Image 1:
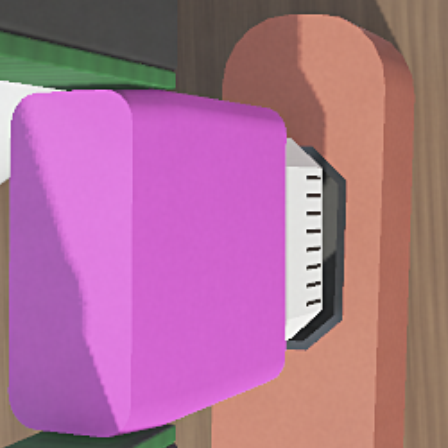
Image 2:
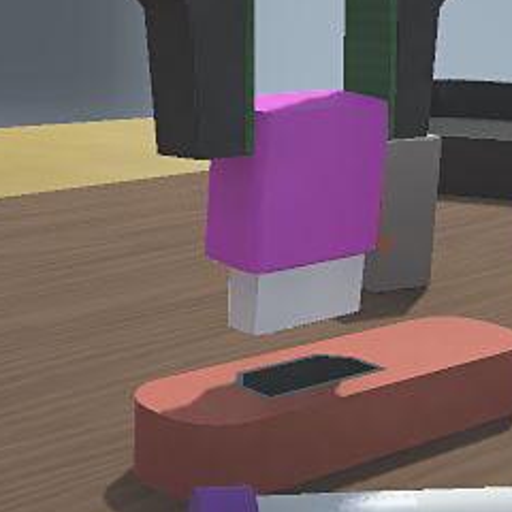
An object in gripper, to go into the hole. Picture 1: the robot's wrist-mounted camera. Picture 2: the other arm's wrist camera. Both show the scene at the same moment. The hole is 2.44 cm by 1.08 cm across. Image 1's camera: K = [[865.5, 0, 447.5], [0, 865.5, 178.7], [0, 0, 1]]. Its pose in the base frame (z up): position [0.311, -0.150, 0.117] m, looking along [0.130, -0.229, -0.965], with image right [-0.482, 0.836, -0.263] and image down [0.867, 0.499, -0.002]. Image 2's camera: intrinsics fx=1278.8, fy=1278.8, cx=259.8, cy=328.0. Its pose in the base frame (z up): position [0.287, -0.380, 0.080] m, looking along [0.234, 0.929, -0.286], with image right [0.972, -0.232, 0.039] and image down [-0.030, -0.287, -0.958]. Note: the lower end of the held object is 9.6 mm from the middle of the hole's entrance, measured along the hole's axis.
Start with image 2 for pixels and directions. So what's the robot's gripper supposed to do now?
Swing the object's rear end 2.1° to the left and 2.7° away from the viewer, pivoting on its leading end. Move the object 3.3 mm to the right. Then push it straight in.
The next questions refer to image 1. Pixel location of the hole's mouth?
x=298, y=247
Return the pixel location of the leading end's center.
x=284, y=238
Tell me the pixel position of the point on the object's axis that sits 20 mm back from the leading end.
x=182, y=249
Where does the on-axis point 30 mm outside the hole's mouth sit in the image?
x=166, y=270
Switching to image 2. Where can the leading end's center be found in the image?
x=286, y=315
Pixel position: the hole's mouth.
x=303, y=373
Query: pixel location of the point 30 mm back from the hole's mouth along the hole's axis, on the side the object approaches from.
x=312, y=193
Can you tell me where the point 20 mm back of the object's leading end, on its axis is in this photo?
x=296, y=196
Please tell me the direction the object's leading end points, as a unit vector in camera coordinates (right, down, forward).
[-0.07, 0.94, 0.33]
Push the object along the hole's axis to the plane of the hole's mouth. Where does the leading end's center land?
x=283, y=371
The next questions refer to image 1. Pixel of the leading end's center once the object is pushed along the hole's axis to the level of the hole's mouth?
x=316, y=233
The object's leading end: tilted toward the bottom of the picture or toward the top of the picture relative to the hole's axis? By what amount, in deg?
1.0° down
